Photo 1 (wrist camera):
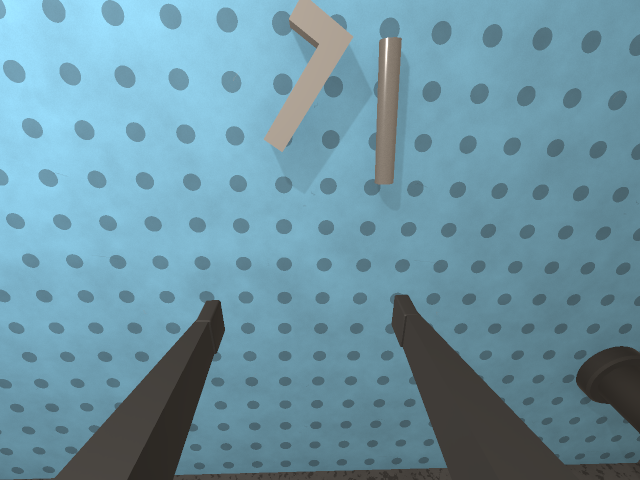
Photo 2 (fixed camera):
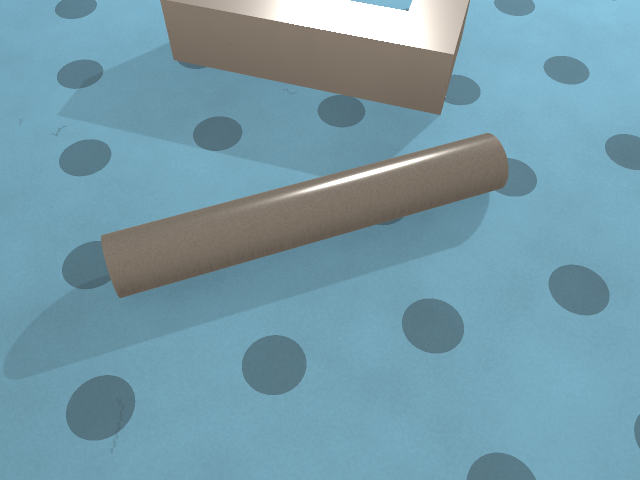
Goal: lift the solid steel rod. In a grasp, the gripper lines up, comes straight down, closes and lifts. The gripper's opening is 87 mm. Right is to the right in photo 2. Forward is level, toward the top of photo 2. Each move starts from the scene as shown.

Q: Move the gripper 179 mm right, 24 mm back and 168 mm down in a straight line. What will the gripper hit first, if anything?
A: The L-shaped steel block

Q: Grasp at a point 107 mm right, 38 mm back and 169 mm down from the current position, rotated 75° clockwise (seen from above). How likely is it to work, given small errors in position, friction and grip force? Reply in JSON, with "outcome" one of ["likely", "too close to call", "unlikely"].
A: {"outcome": "unlikely"}

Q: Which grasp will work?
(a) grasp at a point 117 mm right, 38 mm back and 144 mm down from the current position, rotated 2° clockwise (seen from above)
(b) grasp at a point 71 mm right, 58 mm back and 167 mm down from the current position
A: (b)

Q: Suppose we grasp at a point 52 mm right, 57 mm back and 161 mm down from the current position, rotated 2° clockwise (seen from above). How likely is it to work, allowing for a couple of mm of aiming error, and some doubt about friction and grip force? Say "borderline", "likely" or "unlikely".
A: borderline

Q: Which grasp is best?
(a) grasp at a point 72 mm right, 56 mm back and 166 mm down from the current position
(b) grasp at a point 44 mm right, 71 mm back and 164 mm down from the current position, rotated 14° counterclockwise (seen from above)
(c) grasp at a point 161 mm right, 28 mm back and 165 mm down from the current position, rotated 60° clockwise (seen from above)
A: (a)

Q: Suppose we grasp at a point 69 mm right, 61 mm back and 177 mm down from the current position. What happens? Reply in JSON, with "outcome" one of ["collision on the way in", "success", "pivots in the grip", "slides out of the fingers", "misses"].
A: {"outcome": "collision on the way in"}
